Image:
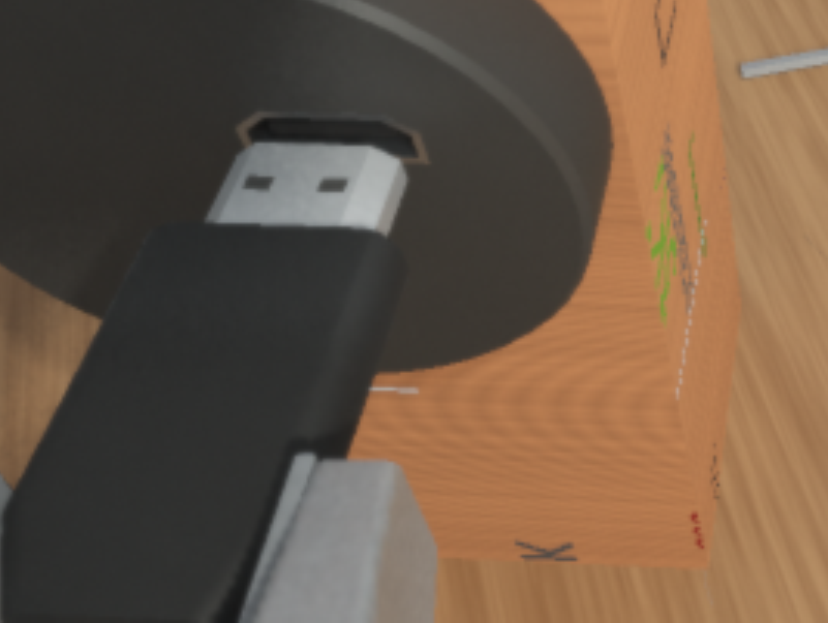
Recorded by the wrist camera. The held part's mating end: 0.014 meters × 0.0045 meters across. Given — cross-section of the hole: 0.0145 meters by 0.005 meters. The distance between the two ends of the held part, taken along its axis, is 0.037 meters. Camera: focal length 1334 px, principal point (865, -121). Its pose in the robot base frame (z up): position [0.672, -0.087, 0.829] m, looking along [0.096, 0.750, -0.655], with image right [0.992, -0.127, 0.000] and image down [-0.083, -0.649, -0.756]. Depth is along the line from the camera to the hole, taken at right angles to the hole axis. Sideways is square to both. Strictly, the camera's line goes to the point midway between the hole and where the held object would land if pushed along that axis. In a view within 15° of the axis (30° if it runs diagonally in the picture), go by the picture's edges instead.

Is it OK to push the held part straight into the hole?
Yes. It's lined up and straight, so guide it straight in.
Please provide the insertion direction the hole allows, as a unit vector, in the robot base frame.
[0.17, 0.99, 0.00]
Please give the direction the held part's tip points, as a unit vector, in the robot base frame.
[0.17, 0.99, 0.00]
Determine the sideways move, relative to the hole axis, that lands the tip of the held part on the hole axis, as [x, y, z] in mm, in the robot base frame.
[0.0, 0.0, 0.0]
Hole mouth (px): (330, 136)
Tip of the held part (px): (321, 158)
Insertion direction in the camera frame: [0.04, -0.65, 0.76]
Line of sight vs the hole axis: 56 deg
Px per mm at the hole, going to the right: 12.1
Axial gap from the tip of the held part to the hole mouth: 0.002 m
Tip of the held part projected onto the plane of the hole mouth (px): (330, 136)
